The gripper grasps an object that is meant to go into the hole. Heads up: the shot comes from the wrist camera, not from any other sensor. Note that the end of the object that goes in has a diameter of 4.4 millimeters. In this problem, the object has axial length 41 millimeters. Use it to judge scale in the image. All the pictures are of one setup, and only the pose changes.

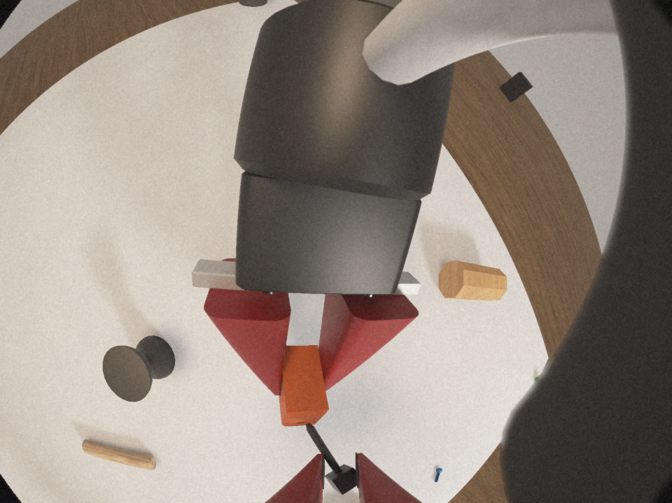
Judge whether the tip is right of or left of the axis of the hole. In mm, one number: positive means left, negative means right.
-2.5
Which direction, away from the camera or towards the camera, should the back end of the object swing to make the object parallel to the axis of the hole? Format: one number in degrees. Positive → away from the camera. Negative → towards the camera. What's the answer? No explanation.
-18.8
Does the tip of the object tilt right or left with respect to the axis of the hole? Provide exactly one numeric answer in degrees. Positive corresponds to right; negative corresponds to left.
-20.7
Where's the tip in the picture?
[307, 423]

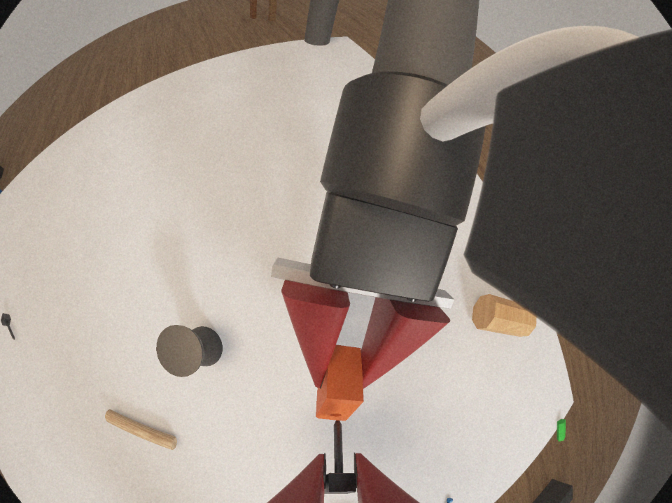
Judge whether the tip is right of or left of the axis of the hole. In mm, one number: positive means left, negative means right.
-1.0
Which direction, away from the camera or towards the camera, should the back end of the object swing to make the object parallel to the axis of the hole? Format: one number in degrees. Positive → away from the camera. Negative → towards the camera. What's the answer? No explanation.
1.4
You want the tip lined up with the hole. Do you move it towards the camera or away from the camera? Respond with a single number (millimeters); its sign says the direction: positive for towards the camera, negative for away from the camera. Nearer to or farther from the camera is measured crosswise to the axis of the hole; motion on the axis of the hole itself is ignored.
1.5
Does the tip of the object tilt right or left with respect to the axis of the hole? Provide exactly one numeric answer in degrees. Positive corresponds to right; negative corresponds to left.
-1.7
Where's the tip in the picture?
[337, 420]

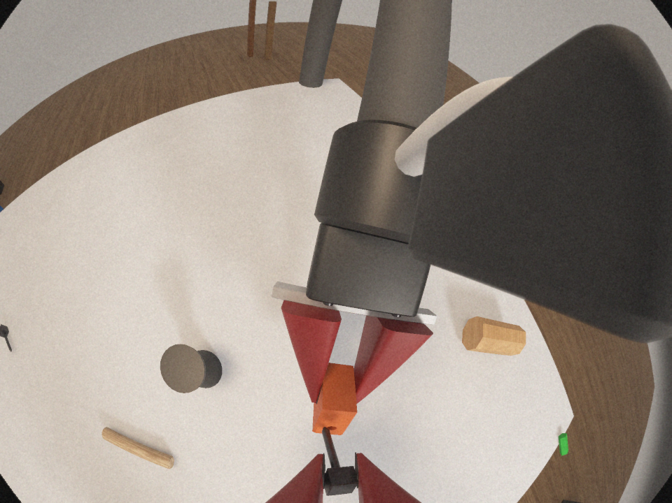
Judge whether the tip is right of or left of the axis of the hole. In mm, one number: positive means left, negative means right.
3.8
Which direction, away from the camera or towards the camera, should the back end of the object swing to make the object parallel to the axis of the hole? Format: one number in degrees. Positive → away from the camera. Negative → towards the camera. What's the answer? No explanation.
12.7
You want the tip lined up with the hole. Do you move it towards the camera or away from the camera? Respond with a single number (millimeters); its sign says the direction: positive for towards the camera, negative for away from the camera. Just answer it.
-1.6
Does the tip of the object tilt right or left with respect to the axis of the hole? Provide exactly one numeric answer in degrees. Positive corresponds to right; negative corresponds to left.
-11.9
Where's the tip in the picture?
[324, 427]
